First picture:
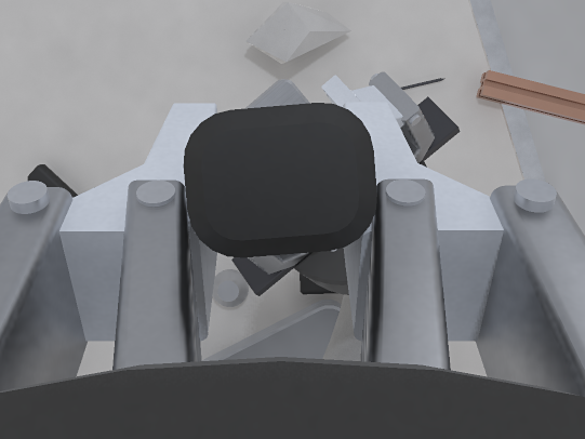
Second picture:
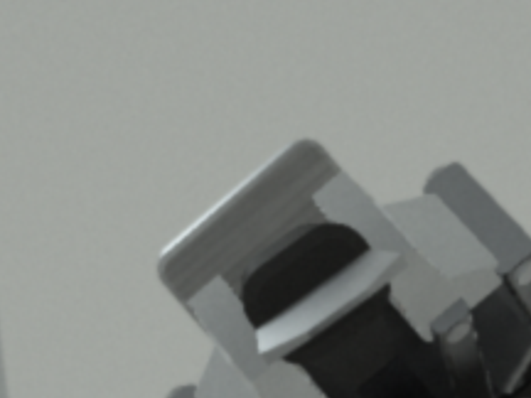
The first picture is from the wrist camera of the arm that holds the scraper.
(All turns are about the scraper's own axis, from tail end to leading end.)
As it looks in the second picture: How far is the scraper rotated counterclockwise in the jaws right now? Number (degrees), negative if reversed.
-5
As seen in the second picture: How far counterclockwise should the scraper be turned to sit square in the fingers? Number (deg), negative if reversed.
5
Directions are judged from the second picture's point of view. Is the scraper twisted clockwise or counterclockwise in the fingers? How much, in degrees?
5° clockwise
